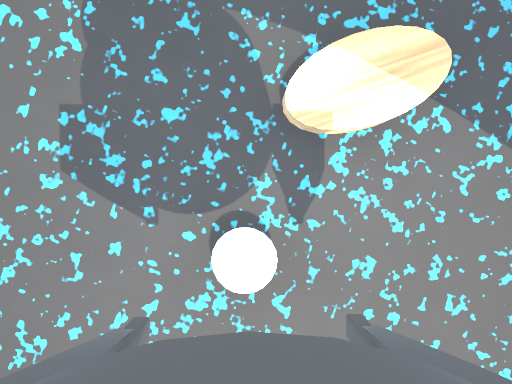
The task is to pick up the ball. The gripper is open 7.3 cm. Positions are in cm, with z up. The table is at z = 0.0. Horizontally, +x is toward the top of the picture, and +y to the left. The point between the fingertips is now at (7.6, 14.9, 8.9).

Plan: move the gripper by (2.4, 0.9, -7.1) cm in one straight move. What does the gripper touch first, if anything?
Nothing

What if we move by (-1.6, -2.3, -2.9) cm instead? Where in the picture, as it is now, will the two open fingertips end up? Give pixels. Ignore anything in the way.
(218, 339) and (379, 337)

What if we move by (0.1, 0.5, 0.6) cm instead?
(131, 330) and (336, 327)

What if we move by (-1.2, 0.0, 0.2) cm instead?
(148, 362) and (346, 359)

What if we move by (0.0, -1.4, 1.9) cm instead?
(178, 349) and (402, 346)

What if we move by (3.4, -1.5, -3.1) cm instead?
(199, 227) and (360, 225)

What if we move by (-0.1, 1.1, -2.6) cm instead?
(140, 308) and (306, 306)

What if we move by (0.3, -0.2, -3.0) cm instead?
(171, 296) and (334, 294)
